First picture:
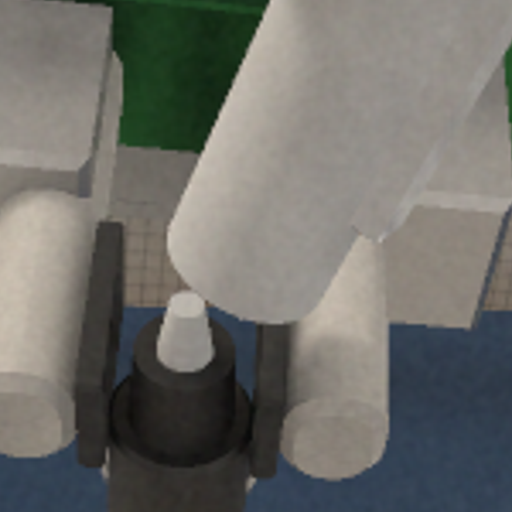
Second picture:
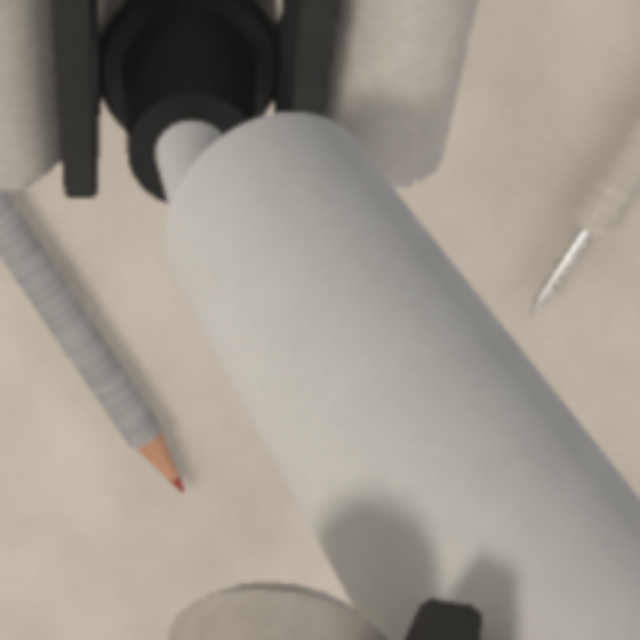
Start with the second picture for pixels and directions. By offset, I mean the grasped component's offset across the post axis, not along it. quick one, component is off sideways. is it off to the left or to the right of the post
to the right

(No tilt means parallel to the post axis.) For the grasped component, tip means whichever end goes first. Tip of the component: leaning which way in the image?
Left

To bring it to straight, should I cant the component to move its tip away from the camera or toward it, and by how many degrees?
Tip toward the camera, 5°

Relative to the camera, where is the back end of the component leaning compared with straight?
Toward the camera

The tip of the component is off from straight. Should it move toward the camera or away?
toward

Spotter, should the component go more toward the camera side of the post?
No
